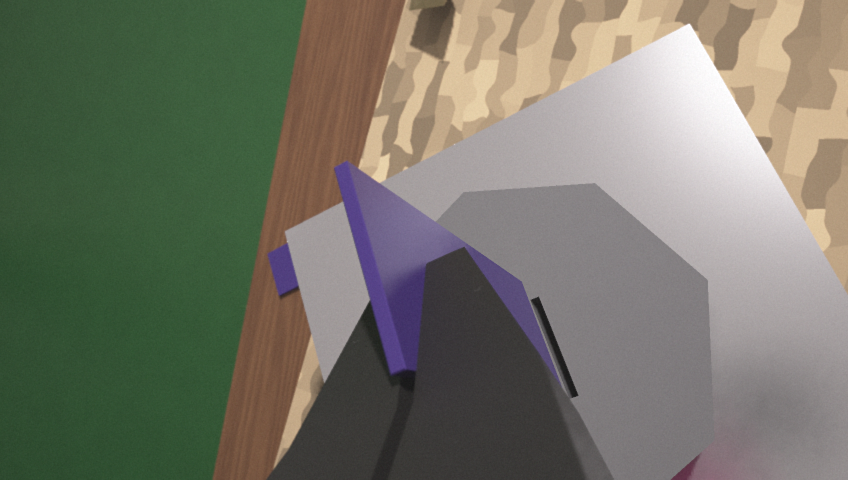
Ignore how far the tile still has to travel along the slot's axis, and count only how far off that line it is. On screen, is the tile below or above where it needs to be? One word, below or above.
above
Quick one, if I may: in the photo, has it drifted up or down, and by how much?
Up, 1.6 mm
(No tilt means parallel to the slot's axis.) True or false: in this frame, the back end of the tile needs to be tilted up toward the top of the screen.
False
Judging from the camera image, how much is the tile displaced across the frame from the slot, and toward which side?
1.2 mm toward the right
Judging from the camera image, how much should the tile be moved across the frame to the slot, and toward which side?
1.2 mm toward the left
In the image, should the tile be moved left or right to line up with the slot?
Left
